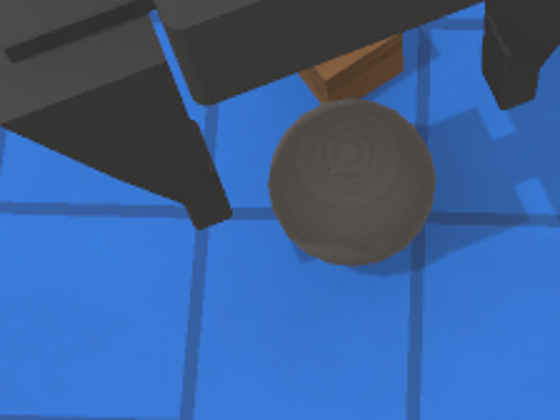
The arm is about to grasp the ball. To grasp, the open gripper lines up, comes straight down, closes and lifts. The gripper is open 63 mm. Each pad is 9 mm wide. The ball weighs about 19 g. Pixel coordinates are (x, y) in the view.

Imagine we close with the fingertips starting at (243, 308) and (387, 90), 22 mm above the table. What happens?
It's held firmly, and lifts cleanly.
